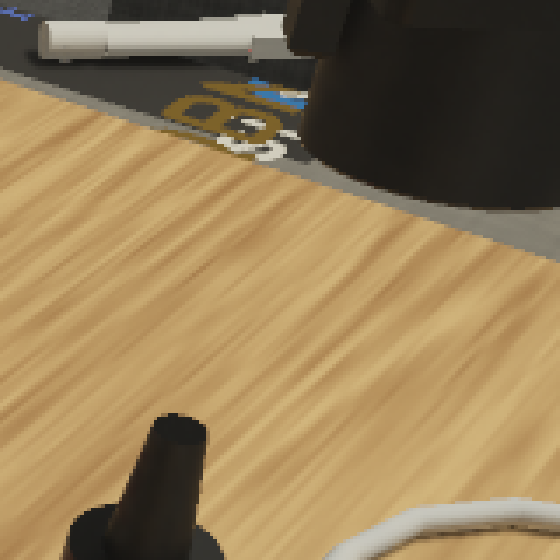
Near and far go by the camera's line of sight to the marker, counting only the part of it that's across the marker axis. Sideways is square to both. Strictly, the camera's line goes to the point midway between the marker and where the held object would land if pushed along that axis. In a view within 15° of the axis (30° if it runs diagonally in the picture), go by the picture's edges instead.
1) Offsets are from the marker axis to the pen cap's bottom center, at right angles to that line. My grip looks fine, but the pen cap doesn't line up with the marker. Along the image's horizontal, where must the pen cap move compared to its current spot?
To the left of it.

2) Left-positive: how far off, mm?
-9.6 mm

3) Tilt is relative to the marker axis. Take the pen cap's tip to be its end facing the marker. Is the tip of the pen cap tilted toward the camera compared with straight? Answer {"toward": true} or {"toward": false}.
{"toward": true}

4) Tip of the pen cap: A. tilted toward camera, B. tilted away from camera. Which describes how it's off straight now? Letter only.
A

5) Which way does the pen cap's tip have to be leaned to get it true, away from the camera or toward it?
Away
